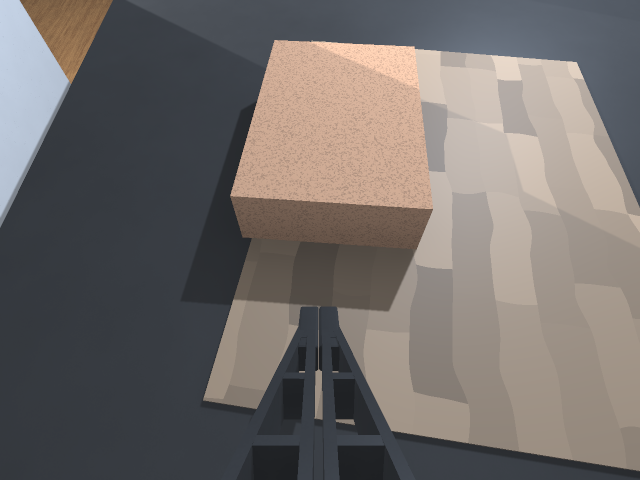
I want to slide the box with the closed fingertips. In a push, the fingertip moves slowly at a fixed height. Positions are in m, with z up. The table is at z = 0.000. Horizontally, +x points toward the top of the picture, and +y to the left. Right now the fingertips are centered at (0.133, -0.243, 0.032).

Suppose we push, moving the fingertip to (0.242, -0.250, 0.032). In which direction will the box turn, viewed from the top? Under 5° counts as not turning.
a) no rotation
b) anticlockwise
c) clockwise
a

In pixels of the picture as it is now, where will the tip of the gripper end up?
(330, 159)

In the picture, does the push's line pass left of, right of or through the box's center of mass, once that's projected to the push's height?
Through it
